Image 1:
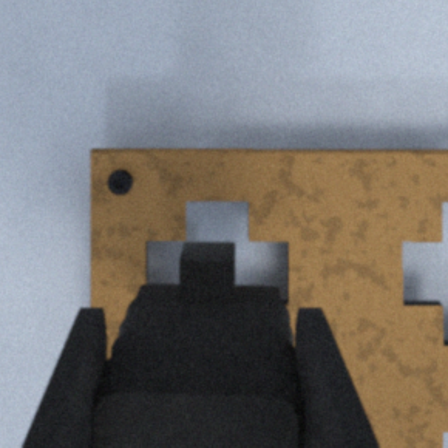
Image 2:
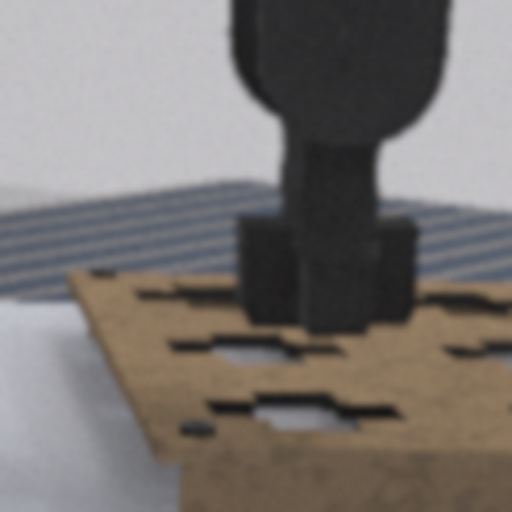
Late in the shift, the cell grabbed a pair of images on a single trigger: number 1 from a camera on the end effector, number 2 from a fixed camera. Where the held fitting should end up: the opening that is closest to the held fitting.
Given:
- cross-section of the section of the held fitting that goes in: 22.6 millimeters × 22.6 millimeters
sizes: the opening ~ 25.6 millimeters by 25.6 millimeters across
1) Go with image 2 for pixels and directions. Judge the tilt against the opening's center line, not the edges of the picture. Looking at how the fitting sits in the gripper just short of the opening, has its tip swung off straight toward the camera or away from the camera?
Its tip has swung 2° away from the camera.
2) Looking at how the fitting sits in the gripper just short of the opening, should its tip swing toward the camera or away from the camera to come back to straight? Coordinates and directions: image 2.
Its tip should swing 2° toward the camera.
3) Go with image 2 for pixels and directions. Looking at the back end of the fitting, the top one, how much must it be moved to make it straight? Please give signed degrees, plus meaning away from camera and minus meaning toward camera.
+2°
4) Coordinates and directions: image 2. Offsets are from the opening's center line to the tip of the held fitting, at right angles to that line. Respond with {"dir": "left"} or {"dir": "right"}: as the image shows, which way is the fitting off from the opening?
{"dir": "right"}
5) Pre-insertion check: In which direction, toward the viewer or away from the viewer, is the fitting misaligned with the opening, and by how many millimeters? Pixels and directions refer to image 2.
Toward the viewer, 0.9 mm
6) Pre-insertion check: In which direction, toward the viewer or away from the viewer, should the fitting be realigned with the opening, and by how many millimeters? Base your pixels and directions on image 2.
Away from the viewer, 0.9 mm
